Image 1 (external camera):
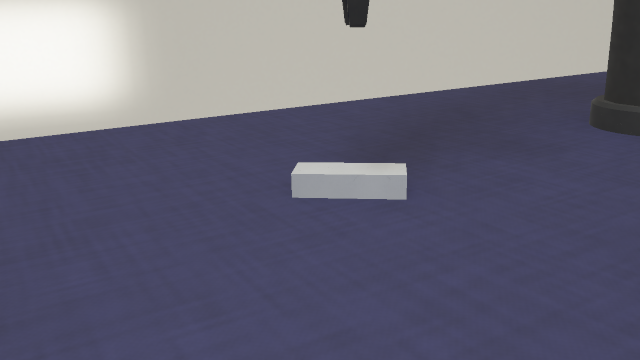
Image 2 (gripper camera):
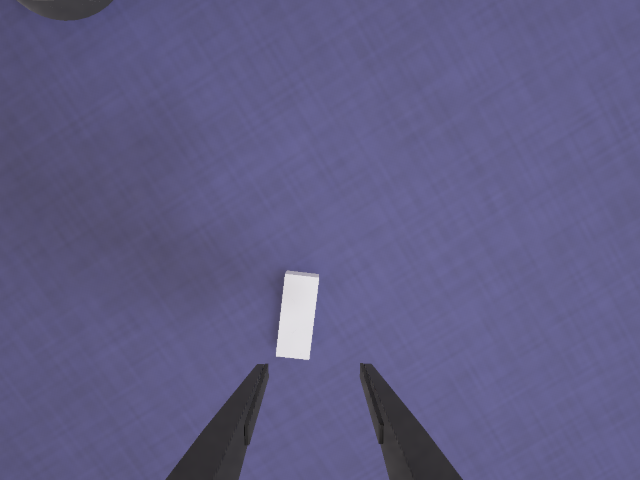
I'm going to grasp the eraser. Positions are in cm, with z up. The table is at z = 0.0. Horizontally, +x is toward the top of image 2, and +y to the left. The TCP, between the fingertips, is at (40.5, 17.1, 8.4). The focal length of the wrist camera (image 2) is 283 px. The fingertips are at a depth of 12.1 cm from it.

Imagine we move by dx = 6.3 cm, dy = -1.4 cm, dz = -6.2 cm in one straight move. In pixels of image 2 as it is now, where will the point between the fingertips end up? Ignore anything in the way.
(335, 221)

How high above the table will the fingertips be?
2.2 cm

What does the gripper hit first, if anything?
Nothing

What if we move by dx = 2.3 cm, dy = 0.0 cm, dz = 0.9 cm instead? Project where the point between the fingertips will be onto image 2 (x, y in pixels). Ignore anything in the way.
(314, 325)

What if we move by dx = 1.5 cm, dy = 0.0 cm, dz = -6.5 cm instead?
(314, 295)

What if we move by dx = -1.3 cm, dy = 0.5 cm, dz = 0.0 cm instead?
(302, 399)

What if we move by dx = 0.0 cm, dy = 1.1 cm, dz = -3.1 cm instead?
(294, 339)
